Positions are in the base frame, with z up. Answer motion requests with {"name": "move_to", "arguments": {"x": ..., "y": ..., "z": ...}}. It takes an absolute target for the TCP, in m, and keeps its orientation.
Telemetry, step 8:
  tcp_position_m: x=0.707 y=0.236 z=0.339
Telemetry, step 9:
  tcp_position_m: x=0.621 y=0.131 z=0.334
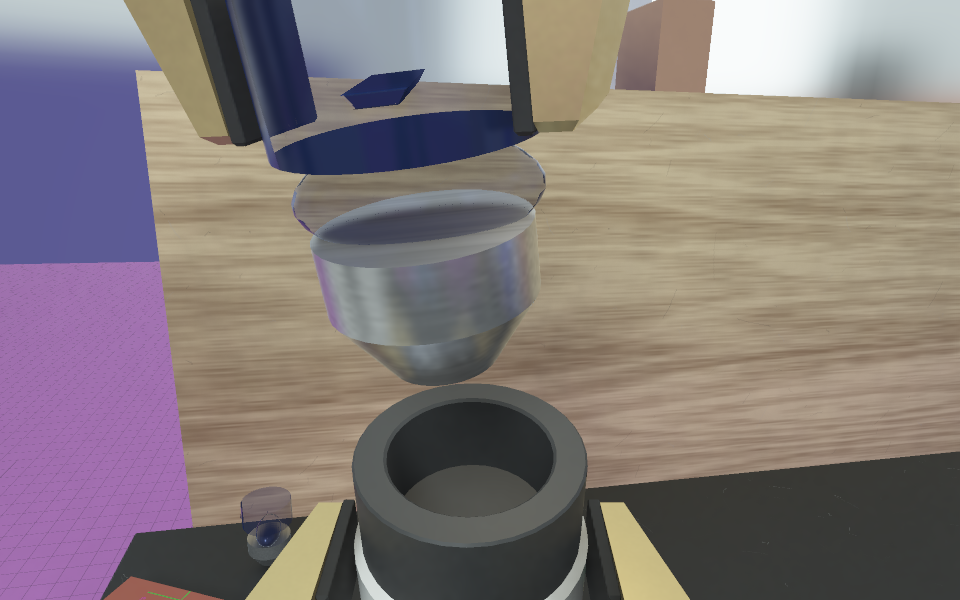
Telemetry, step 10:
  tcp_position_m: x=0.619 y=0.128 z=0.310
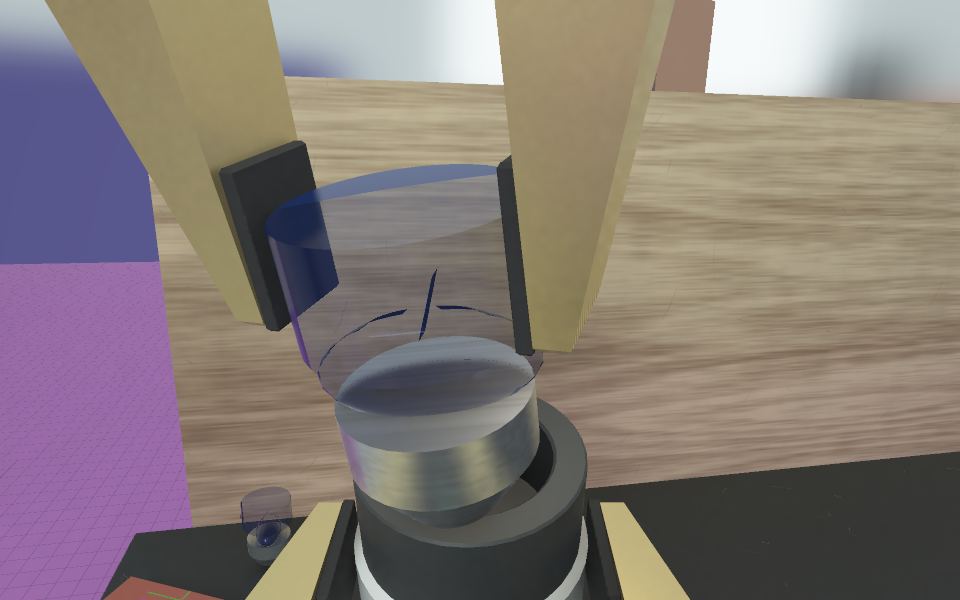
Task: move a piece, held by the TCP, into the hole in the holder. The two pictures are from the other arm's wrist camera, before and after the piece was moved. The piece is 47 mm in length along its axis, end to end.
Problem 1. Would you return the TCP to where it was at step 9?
{"name": "move_to", "arguments": {"x": 0.621, "y": 0.131, "z": 0.334}}
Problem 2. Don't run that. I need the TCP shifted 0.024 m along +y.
{"name": "move_to", "arguments": {"x": 0.619, "y": 0.152, "z": 0.310}}
